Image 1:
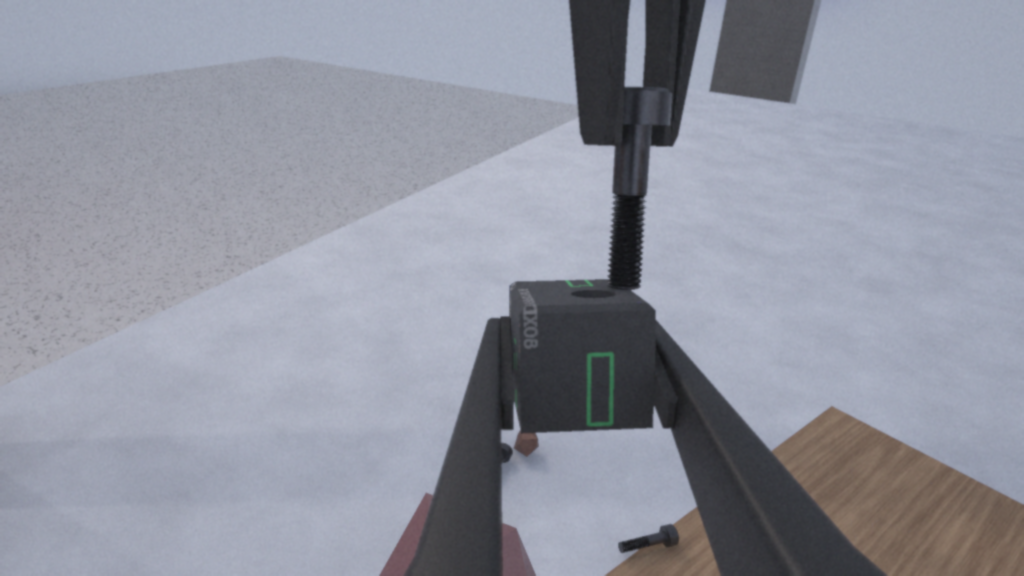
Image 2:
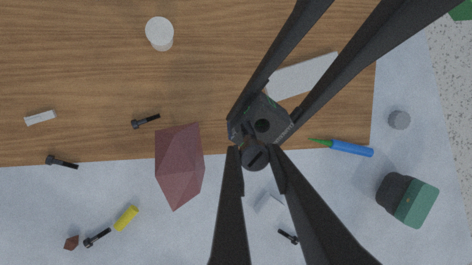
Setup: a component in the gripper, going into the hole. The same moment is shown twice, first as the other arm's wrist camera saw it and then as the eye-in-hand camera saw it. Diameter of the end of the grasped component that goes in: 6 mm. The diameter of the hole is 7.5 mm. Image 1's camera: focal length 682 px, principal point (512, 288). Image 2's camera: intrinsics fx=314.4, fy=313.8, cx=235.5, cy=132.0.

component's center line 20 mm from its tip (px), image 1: (631, 167)
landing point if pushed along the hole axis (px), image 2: (246, 125)
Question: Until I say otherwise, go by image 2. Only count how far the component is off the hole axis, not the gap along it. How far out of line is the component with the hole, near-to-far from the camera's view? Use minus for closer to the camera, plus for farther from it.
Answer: -2.4 mm
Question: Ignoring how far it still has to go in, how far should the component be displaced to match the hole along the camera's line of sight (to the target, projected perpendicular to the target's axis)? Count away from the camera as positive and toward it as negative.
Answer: +2.4 mm
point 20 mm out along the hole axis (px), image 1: (594, 169)
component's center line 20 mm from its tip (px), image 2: (251, 144)
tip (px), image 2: (246, 125)
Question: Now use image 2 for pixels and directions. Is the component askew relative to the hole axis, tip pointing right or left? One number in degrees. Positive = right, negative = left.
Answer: -0.9
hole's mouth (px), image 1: (593, 293)
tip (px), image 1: (623, 286)
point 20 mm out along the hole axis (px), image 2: (269, 147)
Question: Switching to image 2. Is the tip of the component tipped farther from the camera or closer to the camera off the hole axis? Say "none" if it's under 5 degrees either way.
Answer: none
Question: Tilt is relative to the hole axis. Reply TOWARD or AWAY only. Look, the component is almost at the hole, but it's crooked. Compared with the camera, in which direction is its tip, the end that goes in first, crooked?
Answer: AWAY
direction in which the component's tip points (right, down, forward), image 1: [-0.02, 0.98, 0.22]
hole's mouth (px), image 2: (262, 125)
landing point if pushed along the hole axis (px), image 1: (623, 288)
